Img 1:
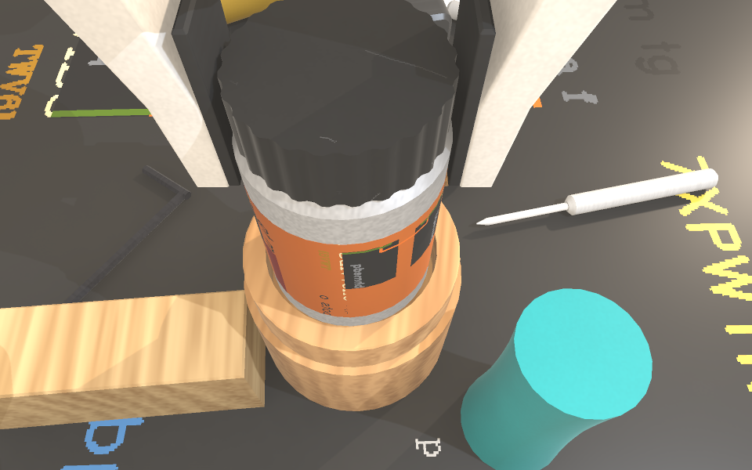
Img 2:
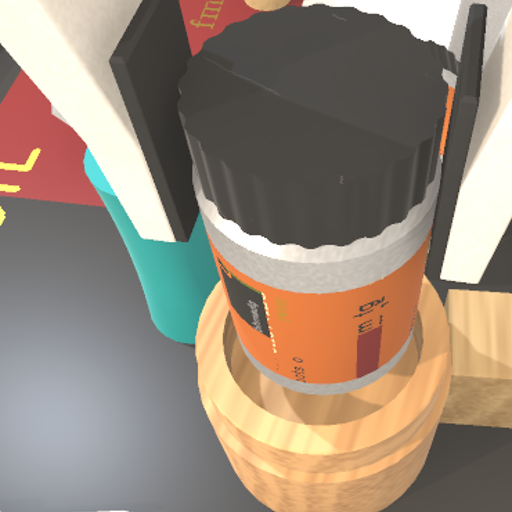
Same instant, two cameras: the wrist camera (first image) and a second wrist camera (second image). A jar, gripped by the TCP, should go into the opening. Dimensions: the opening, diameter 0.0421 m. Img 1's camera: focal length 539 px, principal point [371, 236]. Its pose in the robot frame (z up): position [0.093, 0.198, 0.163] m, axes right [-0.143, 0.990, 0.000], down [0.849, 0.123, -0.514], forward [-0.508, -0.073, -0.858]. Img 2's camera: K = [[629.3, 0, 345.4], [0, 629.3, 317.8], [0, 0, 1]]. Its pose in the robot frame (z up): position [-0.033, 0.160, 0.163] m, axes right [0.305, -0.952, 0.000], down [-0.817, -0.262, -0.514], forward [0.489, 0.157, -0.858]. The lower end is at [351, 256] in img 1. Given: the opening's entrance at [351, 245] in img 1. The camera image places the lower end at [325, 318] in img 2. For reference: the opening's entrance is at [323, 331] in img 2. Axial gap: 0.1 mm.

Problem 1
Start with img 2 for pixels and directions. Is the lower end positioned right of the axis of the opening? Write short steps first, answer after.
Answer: Lower end at [325, 318], opening at [323, 331]
Gap along the axis ≈ 0.1 mm
Pushed straight in, it lands at [325, 318]
Its miss has a component of 3.3 px right
Scale that way ≈ 4.73 px/mm
Offset = 3.3 / 4.73 = 0.7 mm
Final answer: yes
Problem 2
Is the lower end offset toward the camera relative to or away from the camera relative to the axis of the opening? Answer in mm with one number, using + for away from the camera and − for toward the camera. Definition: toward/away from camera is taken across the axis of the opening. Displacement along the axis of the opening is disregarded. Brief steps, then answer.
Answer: Img 2: lower end at [325, 318], opening at [323, 331]
Img 1: lower end at [351, 256], opening at [351, 245]
Let g be the gap along the axis, d the offset away from img 2's camera, and s the offset to the right in img 2
s ≈ 0.7 mm
In img 2 it looks 2.8 mm out along the axis: 0.5 g + 0.87 d = 2.8
In img 1 it looks -2.7 mm out along the axis: 0.5 g - 0.86 d - 0.14 s = -2.7
Solving: g = 0.2 mm, d = 3.1 mm
Final answer: +3.1
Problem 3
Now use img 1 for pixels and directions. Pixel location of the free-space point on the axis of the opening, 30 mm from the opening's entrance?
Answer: [346, 170]
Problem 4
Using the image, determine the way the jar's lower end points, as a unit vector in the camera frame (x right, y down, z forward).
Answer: [0.00, 0.51, 0.86]
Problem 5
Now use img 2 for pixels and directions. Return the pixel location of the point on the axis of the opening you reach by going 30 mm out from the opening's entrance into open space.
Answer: [317, 243]
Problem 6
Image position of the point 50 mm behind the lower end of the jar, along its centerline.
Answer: [316, 140]
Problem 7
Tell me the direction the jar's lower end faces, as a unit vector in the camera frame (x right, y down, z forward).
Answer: [0.00, 0.51, 0.86]
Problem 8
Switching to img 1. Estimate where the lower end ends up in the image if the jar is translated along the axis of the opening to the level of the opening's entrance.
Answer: [351, 256]
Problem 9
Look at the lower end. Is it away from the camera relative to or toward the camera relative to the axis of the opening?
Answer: toward
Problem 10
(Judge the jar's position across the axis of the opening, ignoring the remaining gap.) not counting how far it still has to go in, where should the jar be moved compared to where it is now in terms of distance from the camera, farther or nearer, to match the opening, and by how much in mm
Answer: farther, 3.2 mm
